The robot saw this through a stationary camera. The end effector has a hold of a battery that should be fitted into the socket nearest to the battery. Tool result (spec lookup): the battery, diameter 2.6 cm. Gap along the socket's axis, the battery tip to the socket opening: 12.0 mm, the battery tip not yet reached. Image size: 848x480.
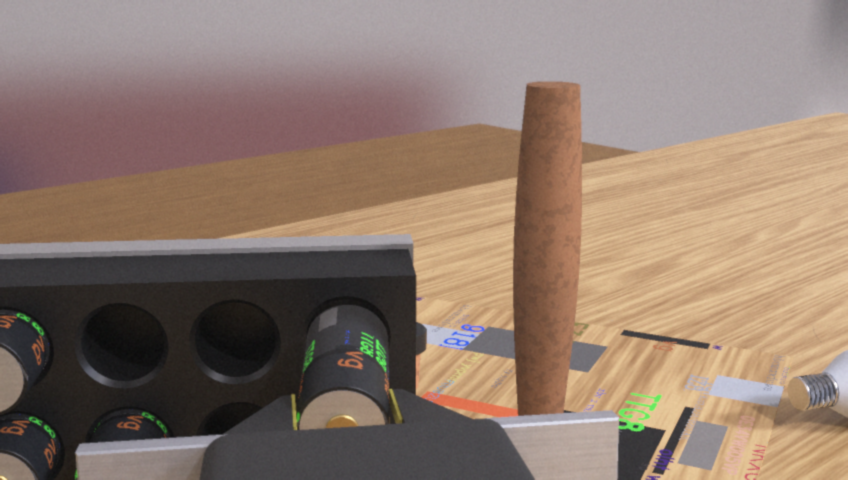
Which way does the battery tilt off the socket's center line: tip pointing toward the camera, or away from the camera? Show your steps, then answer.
Tip at (347, 340)
30 mm back along its center line: (344, 389)
If it were straight, that would be at (350, 379)
The difference has a component of 10.2 px away from the camera
At about 3.15 px/mm, that's 10.2 / 3.15 = 3.2 mm
Its rear end leans asin(3.2 / 30) = 6° that way, so its tip points toward the camera
Answer: Toward

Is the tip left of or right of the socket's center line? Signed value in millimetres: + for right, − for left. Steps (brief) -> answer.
Tip at (347, 340), socket at (345, 338)
Gap along the axis ≈ 12.0 mm
Pushed straight in, it lands at (346, 327)
Its miss has a component of 1.5 px right
Scale that way ≈ 3.01 px/mm
Offset = 1.5 / 3.01 = 0.5 mm
Answer: +0.5

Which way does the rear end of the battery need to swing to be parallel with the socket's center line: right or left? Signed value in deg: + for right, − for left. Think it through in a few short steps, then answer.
Tip at (347, 340)
30 mm back along its center line: (344, 389)
If it were straight, that would be at (350, 379)
The difference has a component of 6.2 px left
At about 3.44 px/mm, that's 6.2 / 3.44 = 1.8 mm
Its rear end leans asin(1.8 / 30) = 3° that way, so its tip points right
Answer: +3

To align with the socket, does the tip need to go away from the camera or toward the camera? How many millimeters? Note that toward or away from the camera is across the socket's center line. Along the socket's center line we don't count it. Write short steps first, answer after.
Tip at (347, 340), socket at (345, 338)
Gap along the axis ≈ 12.0 mm
Pushed straight in, it lands at (346, 327)
Its miss has a component of 11.2 px toward the camera
Scale that way ≈ 2.81 px/mm
Offset = 11.2 / 2.81 = 4.0 mm
Answer: Away, 4.0 mm
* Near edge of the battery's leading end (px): (345, 304)
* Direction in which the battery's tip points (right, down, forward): [-0.04, -0.38, 0.92]
